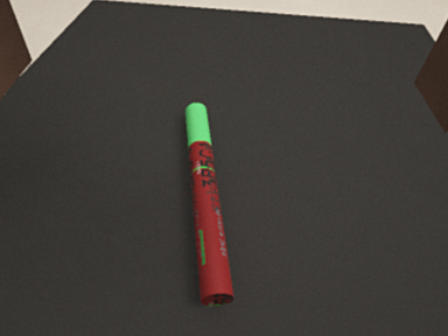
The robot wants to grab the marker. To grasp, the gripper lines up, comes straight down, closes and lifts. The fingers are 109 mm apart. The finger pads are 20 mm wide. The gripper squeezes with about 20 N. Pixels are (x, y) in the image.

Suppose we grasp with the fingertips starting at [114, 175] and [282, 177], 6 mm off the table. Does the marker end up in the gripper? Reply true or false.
true
